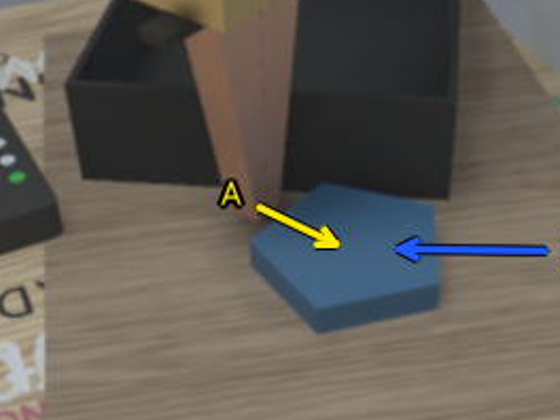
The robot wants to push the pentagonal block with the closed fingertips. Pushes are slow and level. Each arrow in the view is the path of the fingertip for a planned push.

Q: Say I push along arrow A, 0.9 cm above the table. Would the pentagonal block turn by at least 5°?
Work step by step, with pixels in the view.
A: The push goes from (259, 207) to (335, 244).
In the view, it goes mostly right.
The center of mass is at (352, 254).
The push's line passes through the center of mass.
Pushing right, through the center of mass, slides it with almost no turn.
Answer: No
